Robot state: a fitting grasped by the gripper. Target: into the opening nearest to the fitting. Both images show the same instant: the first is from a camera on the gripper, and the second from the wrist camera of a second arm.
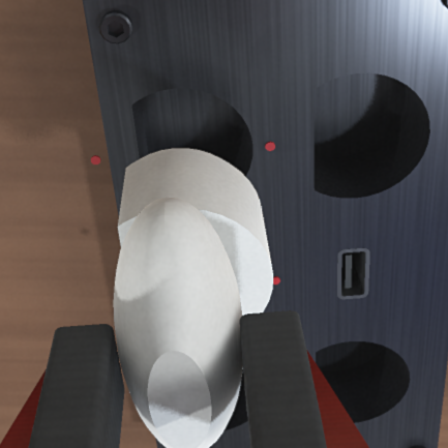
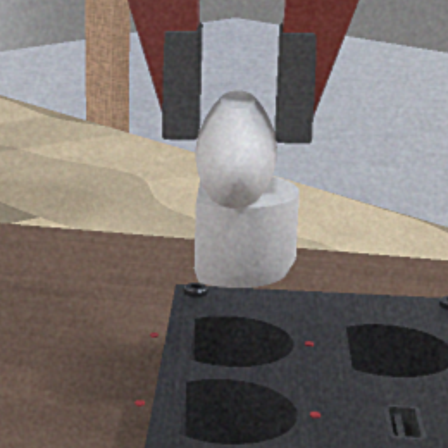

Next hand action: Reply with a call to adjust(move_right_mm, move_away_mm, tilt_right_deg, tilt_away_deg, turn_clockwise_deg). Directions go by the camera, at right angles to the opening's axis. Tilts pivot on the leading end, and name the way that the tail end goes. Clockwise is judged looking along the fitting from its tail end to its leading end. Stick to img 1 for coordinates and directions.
adjust(0.0, 0.0, 0, 0, 0)
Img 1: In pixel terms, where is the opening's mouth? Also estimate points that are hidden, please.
[181, 152]
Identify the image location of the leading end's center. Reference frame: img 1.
[180, 206]
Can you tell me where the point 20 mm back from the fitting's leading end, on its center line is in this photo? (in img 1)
[180, 288]
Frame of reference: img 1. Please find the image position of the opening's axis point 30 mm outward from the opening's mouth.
[180, 253]
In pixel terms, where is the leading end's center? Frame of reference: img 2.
[232, 268]
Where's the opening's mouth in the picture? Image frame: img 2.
[229, 340]
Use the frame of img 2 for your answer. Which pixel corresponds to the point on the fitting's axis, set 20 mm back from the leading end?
[235, 184]
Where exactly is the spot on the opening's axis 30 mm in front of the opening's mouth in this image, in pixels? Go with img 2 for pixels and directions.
[233, 217]
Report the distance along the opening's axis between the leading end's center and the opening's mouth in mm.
17.9 mm
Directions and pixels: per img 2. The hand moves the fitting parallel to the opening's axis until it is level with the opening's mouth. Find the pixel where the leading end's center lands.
[229, 340]
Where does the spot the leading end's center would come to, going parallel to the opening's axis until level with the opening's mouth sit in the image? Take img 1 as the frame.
[181, 152]
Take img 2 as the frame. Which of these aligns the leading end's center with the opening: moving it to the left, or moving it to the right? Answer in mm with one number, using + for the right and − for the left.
0.0
